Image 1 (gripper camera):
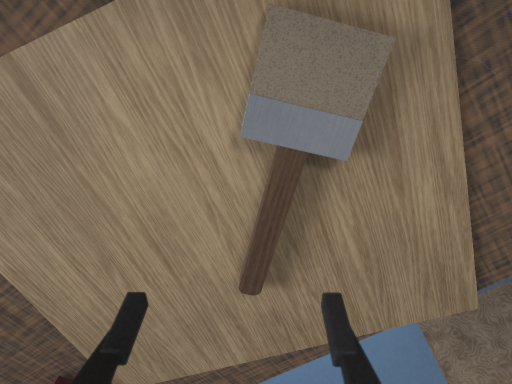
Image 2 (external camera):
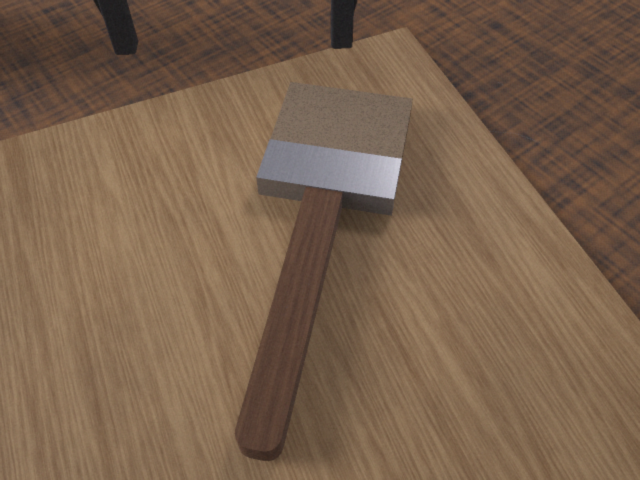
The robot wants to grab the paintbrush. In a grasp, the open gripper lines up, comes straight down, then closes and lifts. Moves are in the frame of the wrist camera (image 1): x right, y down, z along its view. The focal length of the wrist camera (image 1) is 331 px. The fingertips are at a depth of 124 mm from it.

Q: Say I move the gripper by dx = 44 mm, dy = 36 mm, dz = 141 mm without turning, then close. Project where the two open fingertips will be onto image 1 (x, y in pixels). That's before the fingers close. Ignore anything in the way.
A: [260, 286] and [341, 287]

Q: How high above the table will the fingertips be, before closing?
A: 7 mm

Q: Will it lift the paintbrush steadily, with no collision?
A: No.

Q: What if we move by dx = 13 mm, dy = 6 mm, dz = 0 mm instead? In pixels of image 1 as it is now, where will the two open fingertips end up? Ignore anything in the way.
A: [183, 314] and [357, 315]

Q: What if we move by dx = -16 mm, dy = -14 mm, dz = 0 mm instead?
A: [104, 260] and [277, 260]

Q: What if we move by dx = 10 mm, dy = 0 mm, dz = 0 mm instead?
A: [174, 298] and [347, 299]

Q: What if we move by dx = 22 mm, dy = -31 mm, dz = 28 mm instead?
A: [216, 212] and [358, 212]

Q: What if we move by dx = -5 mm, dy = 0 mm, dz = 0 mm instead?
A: [133, 298] and [306, 299]

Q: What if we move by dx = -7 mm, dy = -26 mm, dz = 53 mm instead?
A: [166, 218] and [288, 218]

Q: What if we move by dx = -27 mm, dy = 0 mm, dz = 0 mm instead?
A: [76, 298] and [249, 299]
